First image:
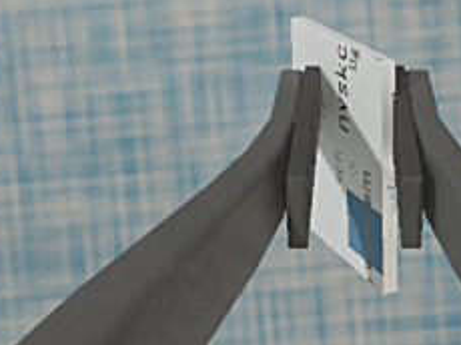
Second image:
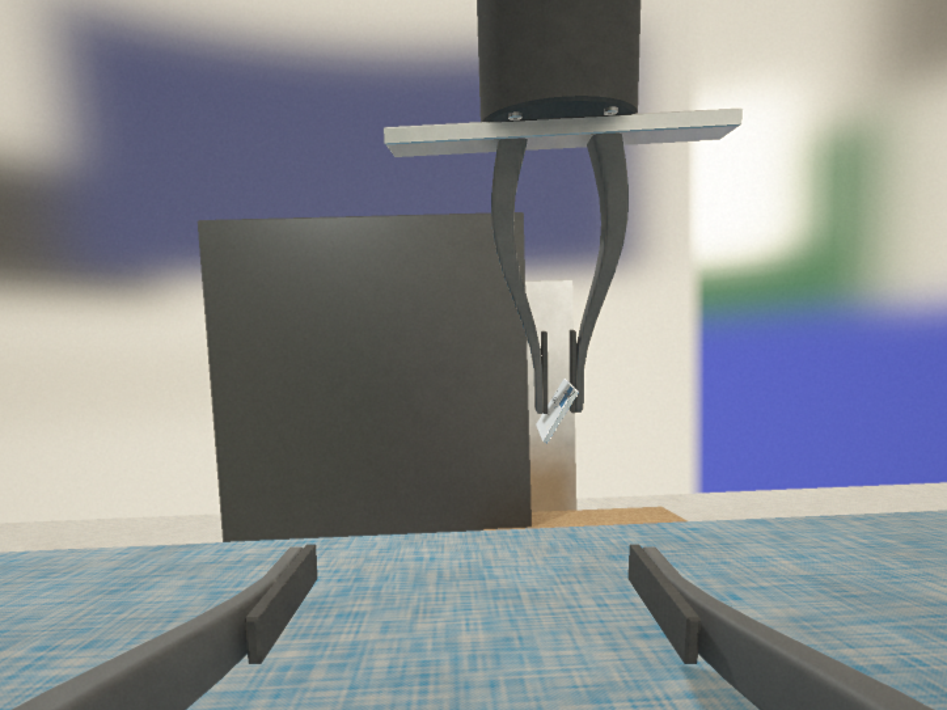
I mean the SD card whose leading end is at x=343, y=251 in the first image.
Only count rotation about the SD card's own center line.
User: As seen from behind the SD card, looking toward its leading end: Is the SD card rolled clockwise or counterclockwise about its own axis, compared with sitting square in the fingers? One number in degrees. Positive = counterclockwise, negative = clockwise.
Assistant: 32
